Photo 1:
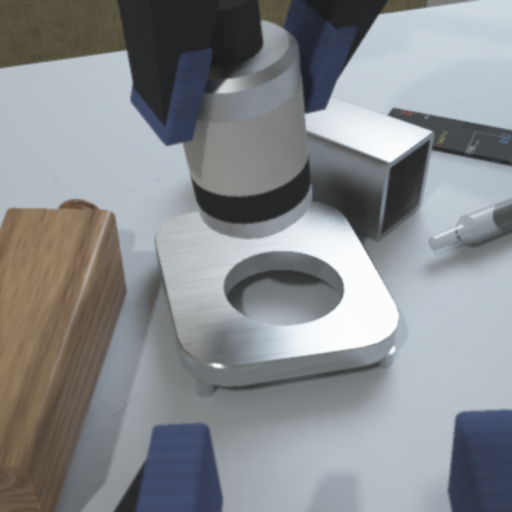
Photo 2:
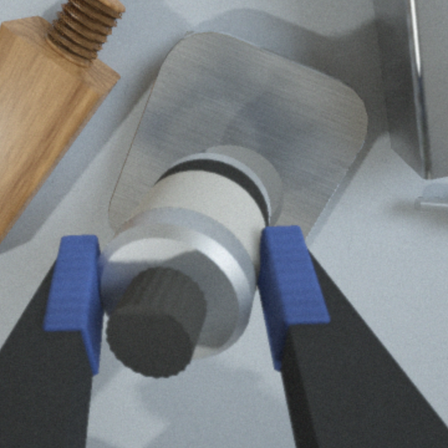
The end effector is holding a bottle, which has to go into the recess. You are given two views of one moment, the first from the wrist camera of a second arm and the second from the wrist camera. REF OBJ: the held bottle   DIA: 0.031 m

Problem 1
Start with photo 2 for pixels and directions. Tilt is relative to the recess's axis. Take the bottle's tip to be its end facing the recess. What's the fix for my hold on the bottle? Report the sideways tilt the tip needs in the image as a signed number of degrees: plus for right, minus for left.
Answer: -10°

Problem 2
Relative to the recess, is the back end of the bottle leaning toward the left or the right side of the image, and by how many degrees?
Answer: Toward the left side, 10 degrees

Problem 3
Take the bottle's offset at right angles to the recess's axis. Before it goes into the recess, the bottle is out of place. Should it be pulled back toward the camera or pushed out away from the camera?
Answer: Pushed out

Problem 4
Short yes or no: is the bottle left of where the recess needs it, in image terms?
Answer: Yes
